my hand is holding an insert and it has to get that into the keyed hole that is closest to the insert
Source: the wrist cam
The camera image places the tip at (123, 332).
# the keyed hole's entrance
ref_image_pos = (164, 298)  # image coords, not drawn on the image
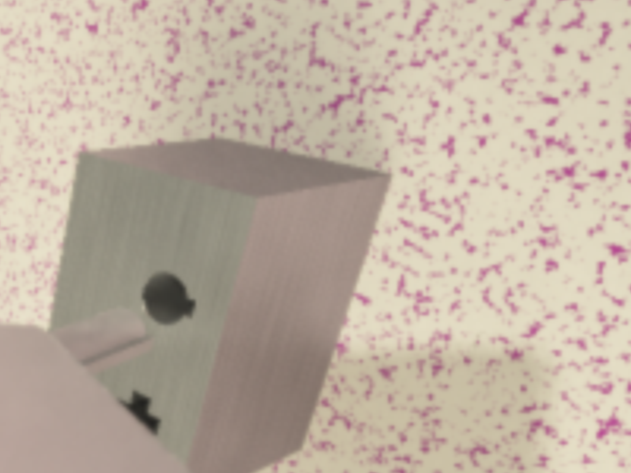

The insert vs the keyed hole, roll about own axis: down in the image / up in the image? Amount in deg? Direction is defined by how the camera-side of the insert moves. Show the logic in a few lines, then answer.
Across its tip, its midline runs from (118, 355) to (128, 309)
Matched to the keyed hole, that would run from (118, 355) to (128, 309)
So it's rolled about 0°
=> 0 deg
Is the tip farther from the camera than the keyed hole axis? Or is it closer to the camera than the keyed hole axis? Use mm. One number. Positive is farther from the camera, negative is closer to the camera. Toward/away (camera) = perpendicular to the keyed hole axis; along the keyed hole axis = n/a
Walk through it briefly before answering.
Tip at (123, 332), keyed hole at (164, 298)
Gap along the axis ≈ 18.0 mm
Pushed straight in, it lands at (183, 315)
Its miss has a component of 13.9 px closer to the camera
Scale that way ≈ 4.53 px/mm
Offset = 13.9 / 4.53 = 3.1 mm
=> -3.1
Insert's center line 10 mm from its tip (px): (90, 345)
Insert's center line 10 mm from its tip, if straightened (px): (86, 343)
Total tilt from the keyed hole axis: 5 deg
